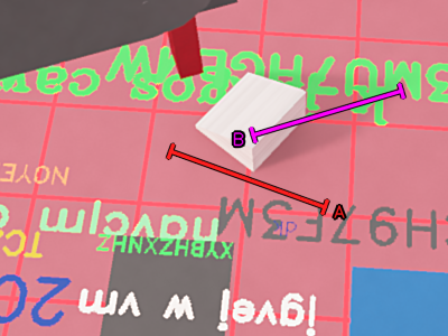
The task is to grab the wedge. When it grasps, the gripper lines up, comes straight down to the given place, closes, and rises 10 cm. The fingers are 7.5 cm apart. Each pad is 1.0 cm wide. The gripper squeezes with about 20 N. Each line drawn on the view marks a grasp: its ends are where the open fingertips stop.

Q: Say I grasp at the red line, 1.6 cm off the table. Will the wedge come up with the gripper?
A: No.
